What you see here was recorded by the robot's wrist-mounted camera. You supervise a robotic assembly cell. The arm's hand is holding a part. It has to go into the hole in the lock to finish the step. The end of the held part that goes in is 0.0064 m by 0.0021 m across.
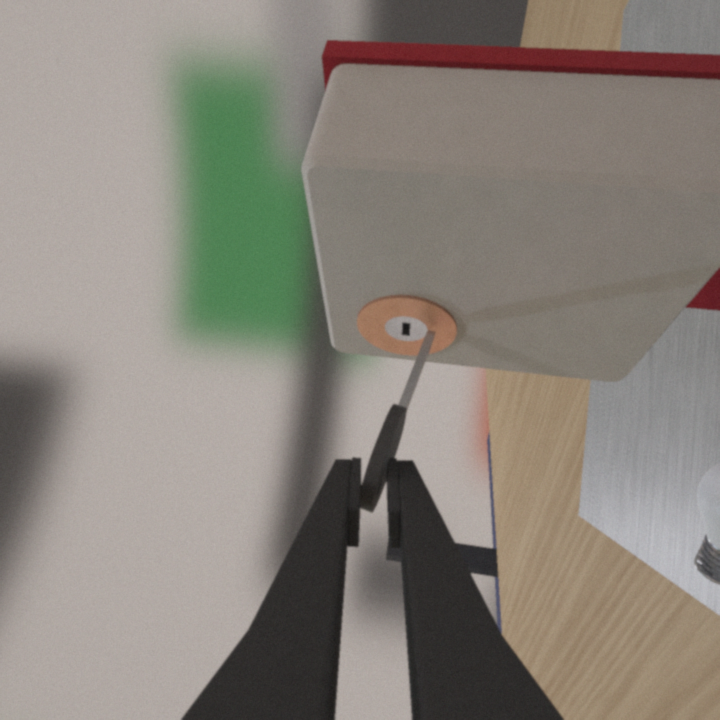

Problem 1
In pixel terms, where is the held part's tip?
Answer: [431, 332]
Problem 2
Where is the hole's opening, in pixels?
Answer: [406, 329]
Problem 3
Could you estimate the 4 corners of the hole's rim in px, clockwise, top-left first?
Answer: [402, 322], [410, 322], [409, 335], [401, 335]
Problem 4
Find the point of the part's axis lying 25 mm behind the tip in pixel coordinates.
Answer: [404, 404]
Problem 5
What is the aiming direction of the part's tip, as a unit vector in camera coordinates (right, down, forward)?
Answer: [0.36, -0.77, 0.53]
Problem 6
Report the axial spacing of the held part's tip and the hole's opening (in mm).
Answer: 1.7
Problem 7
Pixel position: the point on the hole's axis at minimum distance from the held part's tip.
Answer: [405, 333]
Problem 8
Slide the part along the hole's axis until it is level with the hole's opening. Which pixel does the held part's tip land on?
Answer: [432, 327]
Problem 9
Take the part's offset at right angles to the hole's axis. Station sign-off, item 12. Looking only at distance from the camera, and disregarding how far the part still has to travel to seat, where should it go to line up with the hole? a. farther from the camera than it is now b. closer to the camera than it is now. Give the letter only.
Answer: a
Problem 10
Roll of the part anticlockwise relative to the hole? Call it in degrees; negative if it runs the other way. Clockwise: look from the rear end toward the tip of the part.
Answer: -2
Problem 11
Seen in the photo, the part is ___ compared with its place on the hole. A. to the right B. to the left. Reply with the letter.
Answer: A
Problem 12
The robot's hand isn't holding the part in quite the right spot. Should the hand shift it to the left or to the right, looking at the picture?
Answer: It should shift it to the left.
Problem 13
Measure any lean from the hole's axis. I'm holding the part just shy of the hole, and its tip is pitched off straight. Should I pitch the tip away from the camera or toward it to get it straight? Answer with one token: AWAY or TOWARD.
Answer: TOWARD
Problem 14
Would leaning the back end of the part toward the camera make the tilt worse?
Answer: Yes
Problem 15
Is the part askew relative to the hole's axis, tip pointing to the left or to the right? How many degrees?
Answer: 12° right
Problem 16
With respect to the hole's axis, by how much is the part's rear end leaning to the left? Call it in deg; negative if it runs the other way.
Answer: 12
